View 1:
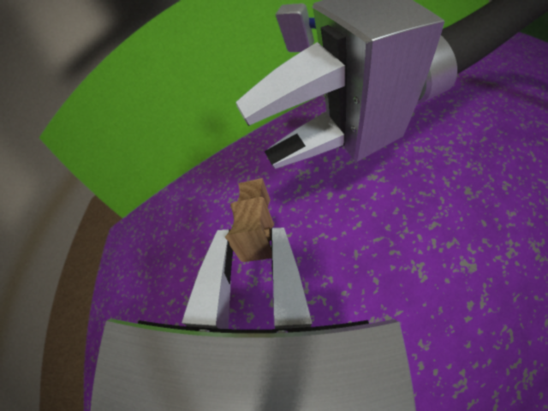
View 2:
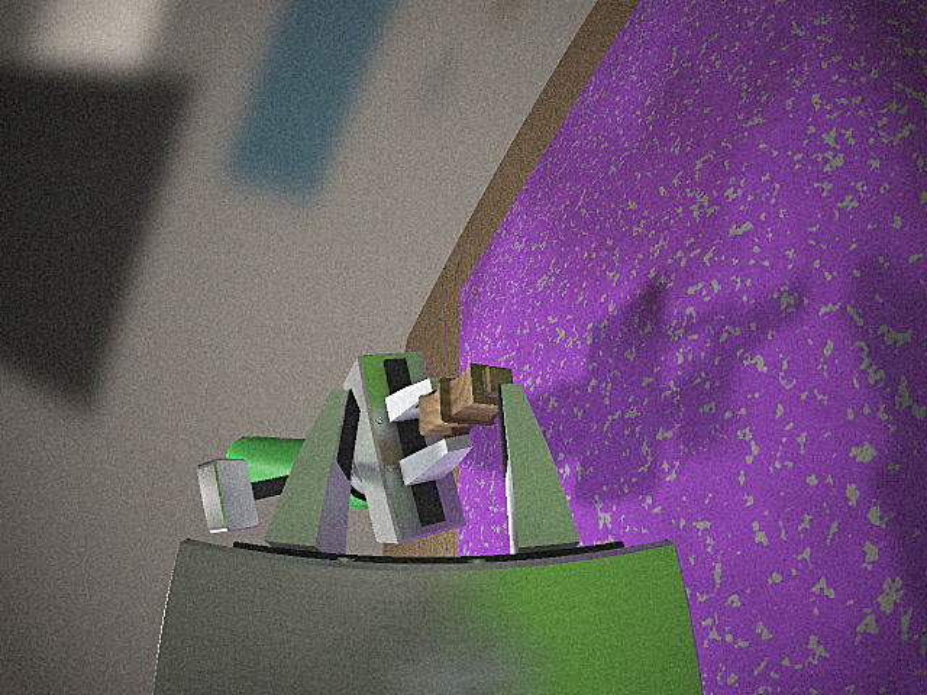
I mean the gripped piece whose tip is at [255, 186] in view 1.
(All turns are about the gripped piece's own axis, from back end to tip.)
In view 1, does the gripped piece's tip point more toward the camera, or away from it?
away
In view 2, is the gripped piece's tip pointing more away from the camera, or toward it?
toward
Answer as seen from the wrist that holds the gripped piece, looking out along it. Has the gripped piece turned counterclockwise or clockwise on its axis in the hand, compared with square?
counterclockwise
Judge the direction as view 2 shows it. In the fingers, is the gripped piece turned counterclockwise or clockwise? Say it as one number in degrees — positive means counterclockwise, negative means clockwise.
-12
